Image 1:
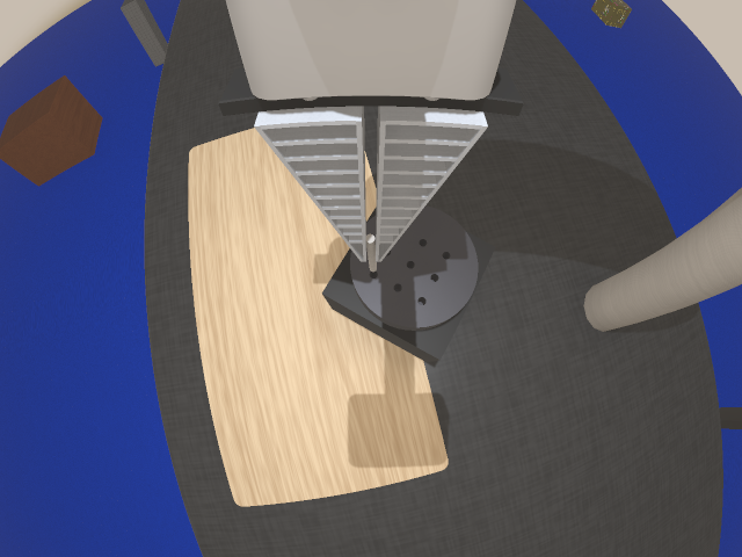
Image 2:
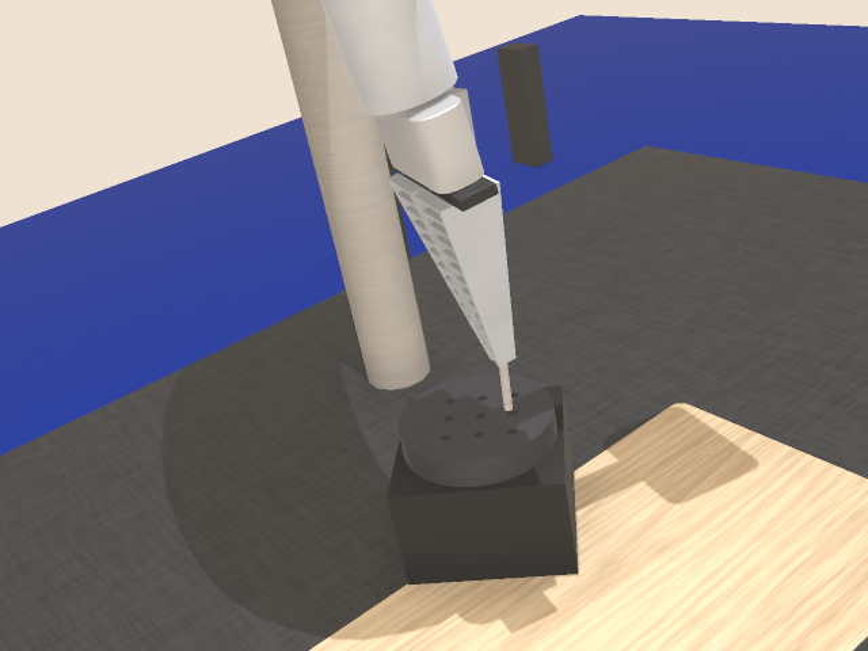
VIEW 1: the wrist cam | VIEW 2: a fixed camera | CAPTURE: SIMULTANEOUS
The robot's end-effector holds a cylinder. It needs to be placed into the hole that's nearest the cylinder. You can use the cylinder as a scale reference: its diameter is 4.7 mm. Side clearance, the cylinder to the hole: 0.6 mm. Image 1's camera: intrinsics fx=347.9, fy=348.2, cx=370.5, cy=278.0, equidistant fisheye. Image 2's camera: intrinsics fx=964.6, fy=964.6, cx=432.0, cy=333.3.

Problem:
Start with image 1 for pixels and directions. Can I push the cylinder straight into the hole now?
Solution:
Yes. It's lined up and straight, so slide it straight in.
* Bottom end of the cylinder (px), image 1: (373,268)
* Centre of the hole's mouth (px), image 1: (373,274)
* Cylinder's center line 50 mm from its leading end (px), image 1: (370,243)
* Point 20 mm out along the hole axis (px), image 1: (373,266)
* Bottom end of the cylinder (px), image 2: (508,408)
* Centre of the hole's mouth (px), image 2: (511,431)
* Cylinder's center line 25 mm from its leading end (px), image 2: (503,370)
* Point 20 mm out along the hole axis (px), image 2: (506,402)
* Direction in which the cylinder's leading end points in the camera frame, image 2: [0.14, 0.87, 0.48]
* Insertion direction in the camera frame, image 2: [0.18, 0.87, 0.46]
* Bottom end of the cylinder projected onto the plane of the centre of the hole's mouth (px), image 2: (512,431)
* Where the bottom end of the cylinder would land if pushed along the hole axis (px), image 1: (373,274)
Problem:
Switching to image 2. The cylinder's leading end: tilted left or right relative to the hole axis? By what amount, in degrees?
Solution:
Left, 2°
